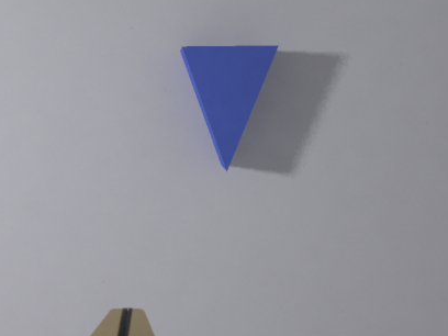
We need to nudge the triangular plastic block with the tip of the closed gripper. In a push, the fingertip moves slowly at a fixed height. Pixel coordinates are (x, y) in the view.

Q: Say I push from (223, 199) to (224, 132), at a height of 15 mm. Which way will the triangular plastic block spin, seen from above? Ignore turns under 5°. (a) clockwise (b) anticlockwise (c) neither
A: c

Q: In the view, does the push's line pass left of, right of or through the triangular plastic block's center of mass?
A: Through it

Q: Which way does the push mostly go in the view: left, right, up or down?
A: up
